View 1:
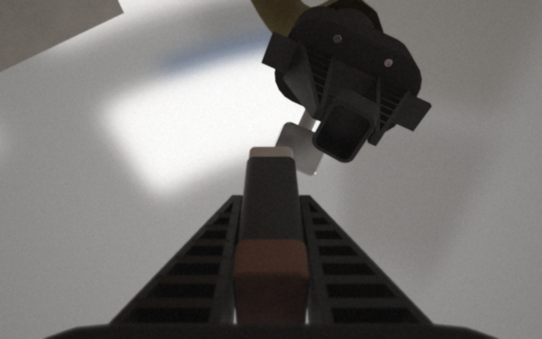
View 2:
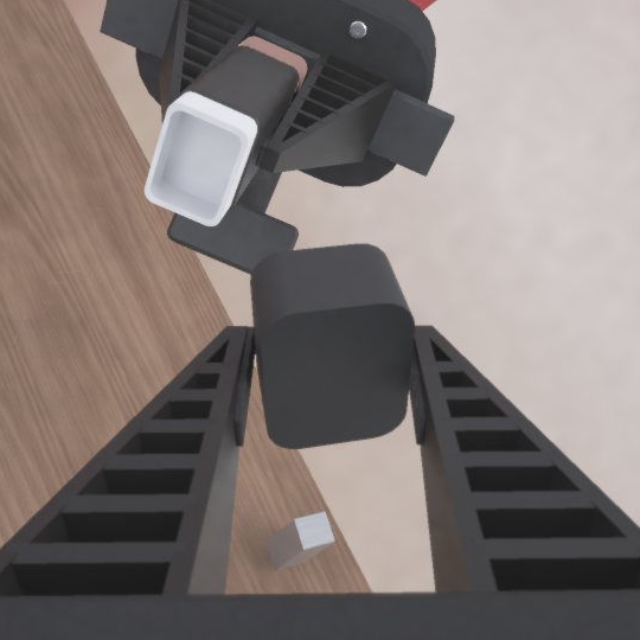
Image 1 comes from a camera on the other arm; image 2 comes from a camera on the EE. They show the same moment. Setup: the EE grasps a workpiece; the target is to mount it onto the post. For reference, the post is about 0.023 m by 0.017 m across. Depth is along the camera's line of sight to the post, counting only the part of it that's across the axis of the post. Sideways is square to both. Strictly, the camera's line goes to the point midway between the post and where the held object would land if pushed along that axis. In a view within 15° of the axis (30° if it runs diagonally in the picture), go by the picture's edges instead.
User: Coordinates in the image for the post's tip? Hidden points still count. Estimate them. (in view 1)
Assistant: x=270, y=171

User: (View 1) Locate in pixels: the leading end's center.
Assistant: x=341, y=133

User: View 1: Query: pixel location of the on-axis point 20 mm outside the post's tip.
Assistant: x=270, y=147

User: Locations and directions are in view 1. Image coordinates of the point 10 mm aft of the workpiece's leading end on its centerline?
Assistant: x=345, y=124

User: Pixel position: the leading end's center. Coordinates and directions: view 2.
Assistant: x=320, y=316

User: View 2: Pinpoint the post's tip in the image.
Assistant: x=194, y=167

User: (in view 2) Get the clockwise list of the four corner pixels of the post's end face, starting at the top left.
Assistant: x=170, y=98, x=251, y=133, x=216, y=230, x=141, y=198

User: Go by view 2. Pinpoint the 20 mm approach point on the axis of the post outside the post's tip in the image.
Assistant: x=160, y=205

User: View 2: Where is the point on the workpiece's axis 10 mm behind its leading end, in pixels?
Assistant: x=331, y=355

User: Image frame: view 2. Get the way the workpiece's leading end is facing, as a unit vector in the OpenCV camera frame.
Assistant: [-0.20, -0.60, 0.78]

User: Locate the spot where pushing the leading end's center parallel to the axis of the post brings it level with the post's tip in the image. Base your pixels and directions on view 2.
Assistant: x=344, y=239

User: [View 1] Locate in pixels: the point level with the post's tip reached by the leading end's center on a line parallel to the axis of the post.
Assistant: x=354, y=168

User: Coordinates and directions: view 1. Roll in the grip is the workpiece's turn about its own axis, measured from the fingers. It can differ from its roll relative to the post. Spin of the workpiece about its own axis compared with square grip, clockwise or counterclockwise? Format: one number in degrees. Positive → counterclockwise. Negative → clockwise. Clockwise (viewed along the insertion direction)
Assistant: 0

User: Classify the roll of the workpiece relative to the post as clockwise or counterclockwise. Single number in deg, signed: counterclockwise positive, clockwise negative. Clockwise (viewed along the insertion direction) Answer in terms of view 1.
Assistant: 22

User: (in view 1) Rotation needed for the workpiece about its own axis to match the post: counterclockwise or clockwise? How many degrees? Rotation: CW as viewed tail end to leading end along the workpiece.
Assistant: 22° clockwise

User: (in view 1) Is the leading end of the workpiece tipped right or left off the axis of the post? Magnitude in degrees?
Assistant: 21° left

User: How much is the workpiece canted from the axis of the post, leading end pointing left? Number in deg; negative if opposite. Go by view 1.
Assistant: 21

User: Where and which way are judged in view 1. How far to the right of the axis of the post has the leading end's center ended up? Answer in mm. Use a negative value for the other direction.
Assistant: 33
